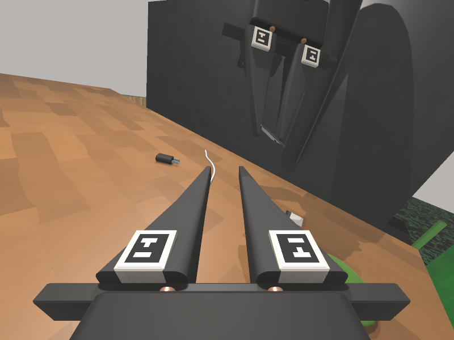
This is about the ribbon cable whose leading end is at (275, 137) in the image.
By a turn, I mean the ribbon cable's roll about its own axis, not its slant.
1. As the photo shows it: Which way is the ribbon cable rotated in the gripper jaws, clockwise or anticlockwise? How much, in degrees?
Clockwise, 28 deg
